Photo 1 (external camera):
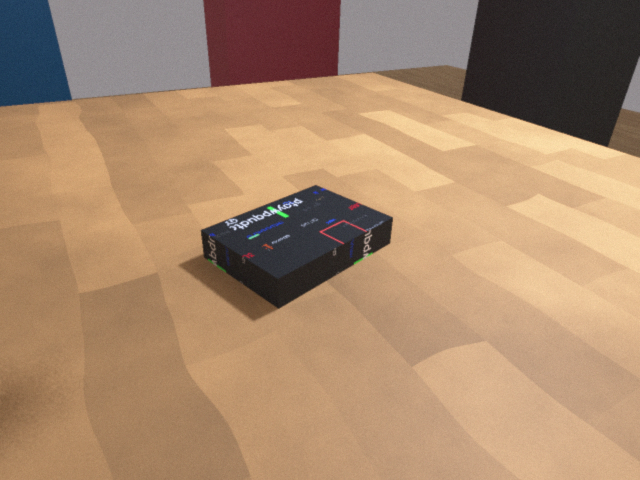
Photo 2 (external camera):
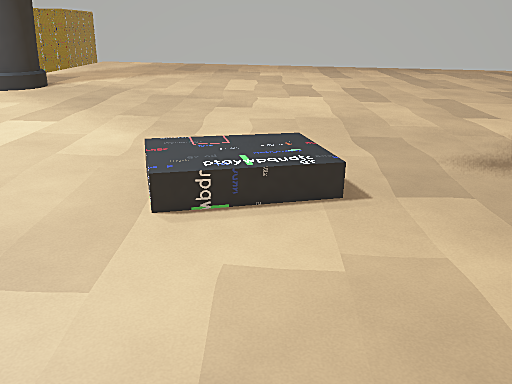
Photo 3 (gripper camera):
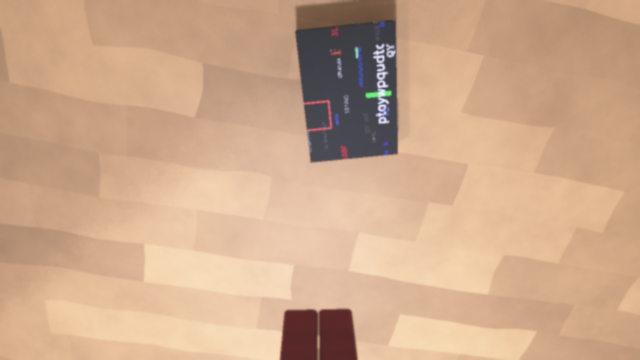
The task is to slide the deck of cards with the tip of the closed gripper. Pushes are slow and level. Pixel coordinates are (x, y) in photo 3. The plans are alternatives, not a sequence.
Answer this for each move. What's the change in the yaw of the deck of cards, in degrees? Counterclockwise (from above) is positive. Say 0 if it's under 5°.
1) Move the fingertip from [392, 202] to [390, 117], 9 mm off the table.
20
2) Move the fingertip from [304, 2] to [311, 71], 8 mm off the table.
18
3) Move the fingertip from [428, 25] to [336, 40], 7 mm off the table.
39
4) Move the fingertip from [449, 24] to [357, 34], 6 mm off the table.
27
